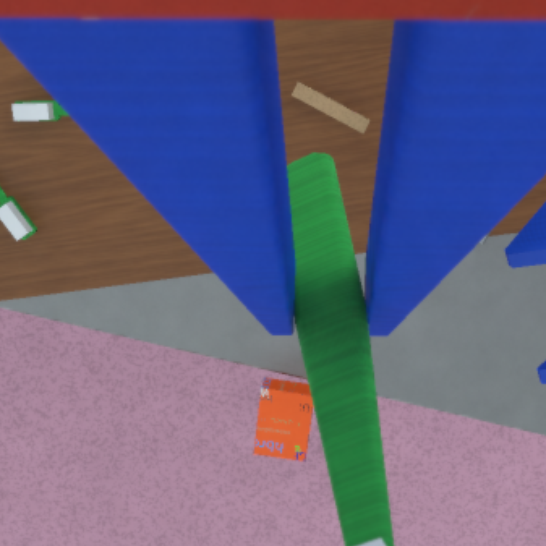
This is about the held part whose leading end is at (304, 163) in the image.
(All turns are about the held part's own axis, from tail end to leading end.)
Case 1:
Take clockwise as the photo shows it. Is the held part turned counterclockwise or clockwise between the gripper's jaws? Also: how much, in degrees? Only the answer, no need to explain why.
Counterclockwise, 24°
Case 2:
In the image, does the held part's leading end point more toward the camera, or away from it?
Away
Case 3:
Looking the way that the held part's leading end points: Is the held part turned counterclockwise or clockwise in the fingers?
Counterclockwise
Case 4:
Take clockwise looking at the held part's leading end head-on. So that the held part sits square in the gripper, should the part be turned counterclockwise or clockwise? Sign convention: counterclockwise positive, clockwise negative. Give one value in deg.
24
